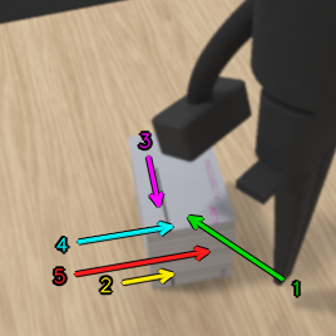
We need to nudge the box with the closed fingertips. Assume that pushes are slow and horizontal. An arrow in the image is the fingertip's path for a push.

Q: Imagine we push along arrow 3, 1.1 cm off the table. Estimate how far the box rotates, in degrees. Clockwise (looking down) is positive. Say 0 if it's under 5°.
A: -14
